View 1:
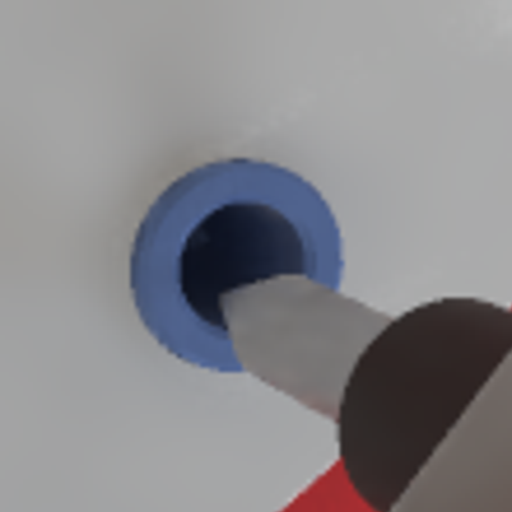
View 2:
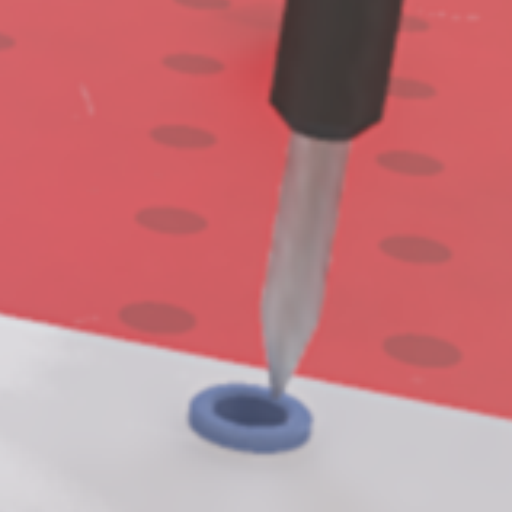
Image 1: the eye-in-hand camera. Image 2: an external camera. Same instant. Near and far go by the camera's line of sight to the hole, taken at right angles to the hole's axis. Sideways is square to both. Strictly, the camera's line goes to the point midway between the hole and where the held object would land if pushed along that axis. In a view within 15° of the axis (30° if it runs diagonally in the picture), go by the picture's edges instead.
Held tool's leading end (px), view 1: (227, 299)
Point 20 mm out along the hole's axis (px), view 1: (387, 310)
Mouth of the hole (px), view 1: (245, 267)
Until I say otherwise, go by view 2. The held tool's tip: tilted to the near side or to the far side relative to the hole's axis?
Near side
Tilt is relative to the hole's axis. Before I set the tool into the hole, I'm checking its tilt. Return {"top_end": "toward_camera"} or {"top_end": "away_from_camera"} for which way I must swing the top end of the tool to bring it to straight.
{"top_end": "toward_camera"}
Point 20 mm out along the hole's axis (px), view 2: (280, 200)
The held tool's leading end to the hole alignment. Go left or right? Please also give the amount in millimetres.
2 mm left
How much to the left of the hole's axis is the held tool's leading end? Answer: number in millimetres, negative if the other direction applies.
-2
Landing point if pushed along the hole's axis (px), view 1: (219, 296)
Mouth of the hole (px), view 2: (251, 408)
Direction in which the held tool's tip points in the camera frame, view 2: [-0.11, 0.93, 0.35]
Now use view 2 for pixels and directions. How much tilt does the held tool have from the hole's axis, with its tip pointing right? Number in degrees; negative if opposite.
-2
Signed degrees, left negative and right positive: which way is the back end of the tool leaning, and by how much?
+2°
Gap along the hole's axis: 1 mm
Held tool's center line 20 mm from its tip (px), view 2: (312, 184)
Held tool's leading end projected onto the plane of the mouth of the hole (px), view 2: (273, 411)
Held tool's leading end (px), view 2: (275, 398)
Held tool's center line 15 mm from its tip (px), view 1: (340, 357)
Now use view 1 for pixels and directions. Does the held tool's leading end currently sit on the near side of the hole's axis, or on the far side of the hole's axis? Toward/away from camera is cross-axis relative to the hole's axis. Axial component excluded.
Near side
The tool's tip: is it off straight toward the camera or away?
Toward, by 3°.
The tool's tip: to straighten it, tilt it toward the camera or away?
Away, by 3°.
